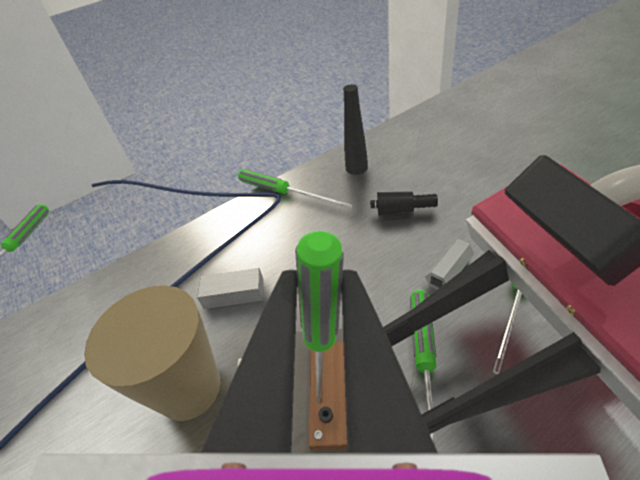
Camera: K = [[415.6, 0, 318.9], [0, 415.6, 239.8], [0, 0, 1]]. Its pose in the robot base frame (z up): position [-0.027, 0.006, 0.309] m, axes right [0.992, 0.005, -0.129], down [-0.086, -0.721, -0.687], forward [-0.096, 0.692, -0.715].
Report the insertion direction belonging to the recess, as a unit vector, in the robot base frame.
[0.00, 0.00, -1.00]

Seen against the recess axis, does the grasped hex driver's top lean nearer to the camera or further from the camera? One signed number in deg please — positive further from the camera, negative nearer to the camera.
-6

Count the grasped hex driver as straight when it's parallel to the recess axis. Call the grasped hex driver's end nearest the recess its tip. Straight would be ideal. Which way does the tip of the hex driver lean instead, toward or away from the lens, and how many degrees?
Away from the lens, 6°

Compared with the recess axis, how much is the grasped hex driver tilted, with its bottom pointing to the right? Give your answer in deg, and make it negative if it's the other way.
-6

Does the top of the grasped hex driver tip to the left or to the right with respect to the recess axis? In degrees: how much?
6° right

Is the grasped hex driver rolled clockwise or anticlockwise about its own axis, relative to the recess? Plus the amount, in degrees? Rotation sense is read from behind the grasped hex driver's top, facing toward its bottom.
Unclear from this view: somewhere between 23° clockwise and 15° anticlockwise. A closer look or another angle would help.

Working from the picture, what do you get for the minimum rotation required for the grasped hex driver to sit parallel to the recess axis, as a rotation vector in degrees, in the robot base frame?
[-4, -7, 0]

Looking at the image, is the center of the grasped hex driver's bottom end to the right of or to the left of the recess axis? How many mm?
1.1 mm left

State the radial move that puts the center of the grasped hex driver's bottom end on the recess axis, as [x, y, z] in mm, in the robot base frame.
[1.2, -0.1, 0.0]

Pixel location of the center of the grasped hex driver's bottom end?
[319, 400]

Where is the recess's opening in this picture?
[325, 413]

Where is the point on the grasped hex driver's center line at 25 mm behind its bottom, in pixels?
[319, 383]

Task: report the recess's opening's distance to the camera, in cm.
25.7 cm

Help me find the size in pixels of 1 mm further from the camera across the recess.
1.8

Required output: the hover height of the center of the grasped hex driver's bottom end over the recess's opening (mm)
17.4

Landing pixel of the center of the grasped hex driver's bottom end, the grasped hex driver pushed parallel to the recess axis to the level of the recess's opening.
[323, 413]

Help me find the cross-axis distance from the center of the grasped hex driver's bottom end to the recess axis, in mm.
1.2
